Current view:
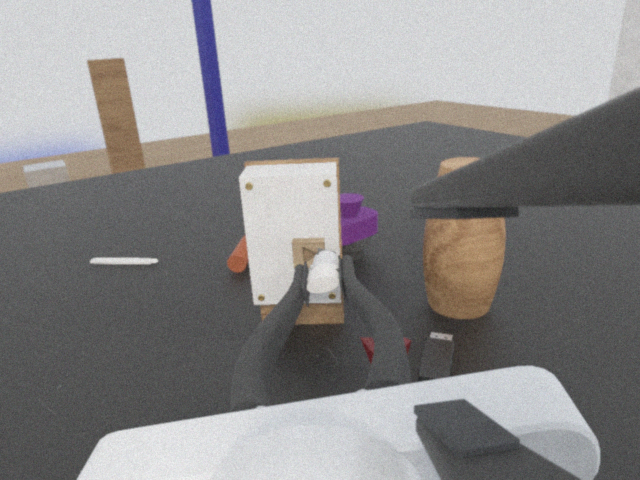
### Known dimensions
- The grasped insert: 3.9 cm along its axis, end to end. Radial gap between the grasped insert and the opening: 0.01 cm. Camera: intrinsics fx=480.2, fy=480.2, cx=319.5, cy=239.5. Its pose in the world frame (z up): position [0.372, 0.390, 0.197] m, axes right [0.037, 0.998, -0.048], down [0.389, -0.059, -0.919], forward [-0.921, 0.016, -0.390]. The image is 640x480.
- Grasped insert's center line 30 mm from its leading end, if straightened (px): (324, 277)
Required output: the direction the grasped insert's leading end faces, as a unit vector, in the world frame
[-1.00, 0.08, 0.00]
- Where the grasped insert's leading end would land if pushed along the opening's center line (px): (325, 249)
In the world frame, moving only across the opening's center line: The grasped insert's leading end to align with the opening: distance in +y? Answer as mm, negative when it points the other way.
-11
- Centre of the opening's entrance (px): (308, 255)
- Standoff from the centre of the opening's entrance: 7 mm
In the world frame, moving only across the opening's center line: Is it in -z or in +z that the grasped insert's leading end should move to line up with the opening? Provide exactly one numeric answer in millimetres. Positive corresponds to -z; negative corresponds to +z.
4
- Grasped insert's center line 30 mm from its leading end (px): (323, 277)
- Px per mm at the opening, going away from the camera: 1.5
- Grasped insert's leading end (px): (325, 254)
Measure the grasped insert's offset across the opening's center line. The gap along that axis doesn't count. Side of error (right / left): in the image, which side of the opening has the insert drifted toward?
Right
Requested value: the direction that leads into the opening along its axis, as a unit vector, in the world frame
[-1.00, 0.07, 0.00]
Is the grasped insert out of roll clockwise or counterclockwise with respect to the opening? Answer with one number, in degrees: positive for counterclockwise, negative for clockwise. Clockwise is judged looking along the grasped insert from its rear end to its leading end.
14
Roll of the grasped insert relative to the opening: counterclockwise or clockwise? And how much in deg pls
Counterclockwise, 14 degrees
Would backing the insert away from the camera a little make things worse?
No
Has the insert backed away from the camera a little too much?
No
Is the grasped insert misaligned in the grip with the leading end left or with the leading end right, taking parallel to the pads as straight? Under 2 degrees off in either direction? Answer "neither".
neither
